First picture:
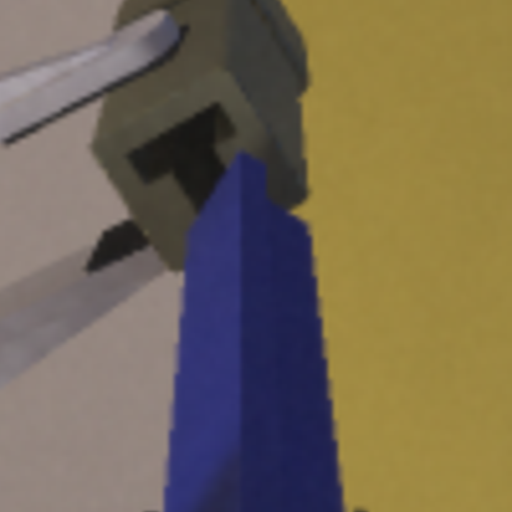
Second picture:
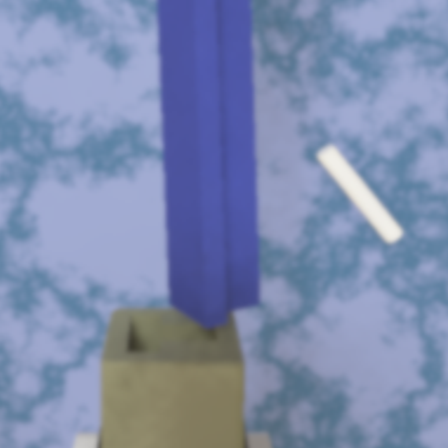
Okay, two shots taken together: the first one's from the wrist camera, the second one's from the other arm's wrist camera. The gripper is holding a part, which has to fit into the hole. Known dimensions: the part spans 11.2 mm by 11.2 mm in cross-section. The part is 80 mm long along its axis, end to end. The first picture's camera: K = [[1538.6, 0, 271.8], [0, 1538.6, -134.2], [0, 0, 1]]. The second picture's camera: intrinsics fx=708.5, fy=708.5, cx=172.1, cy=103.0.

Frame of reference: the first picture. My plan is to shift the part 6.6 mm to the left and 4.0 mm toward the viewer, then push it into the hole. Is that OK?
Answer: Not yet. Tilt the part's rear end 3° away from the viewer, pivoting on its tip. Twist it 27° clockwise, as seen from its rear end. Then make that move, and guide it straight in.
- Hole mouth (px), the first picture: x=199, y=172
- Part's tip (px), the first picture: x=256, y=215
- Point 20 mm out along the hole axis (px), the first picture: x=193, y=247
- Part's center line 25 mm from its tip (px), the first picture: x=259, y=308
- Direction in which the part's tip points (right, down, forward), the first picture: [-0.02, -0.13, 0.99]
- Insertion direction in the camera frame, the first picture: [-0.01, -0.18, 0.98]
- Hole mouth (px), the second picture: x=172, y=332
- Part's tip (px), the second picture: x=220, y=308
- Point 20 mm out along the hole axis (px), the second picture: x=172, y=193
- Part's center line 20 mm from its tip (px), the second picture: x=215, y=171
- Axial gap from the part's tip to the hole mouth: 2.3 mm
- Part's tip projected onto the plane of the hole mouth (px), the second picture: x=220, y=323
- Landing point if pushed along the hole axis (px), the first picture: x=256, y=207
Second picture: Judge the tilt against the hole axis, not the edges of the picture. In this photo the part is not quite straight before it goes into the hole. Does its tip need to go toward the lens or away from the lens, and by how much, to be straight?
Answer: Away from the lens, 2°
